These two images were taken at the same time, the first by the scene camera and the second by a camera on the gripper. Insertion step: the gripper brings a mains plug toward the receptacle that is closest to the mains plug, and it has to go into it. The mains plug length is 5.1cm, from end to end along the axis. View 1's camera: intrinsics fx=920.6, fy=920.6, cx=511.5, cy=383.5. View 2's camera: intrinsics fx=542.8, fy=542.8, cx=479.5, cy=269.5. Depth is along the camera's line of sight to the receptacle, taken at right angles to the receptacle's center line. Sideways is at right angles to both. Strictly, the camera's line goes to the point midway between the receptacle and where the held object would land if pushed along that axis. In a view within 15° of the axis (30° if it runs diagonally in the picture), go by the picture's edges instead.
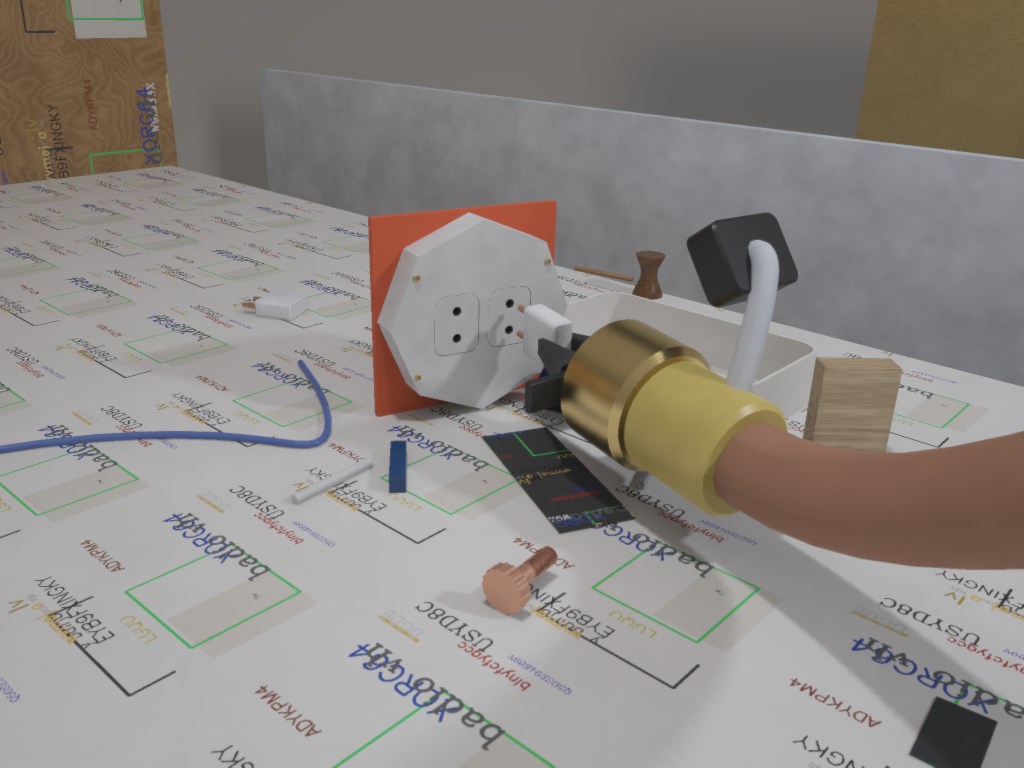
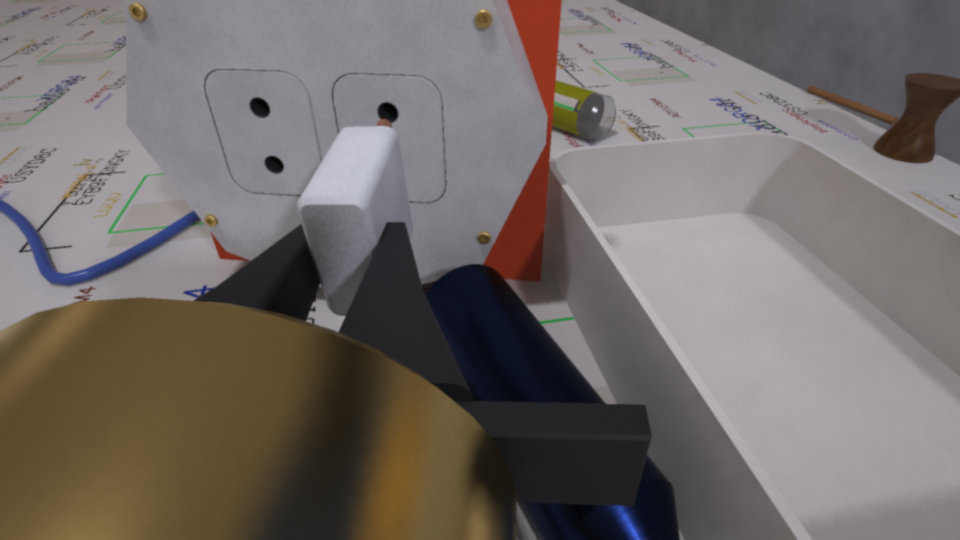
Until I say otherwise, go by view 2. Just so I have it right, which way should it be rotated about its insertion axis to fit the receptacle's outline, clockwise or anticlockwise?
Clockwise
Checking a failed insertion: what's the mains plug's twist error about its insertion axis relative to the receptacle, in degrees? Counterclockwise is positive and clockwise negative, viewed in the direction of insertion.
2°
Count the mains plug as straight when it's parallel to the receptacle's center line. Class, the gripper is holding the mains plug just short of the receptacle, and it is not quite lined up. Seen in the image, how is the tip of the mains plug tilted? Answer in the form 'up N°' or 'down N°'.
up 3°
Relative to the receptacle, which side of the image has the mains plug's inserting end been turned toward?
Left
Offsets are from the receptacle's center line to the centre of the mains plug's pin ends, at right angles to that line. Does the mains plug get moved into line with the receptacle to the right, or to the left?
left
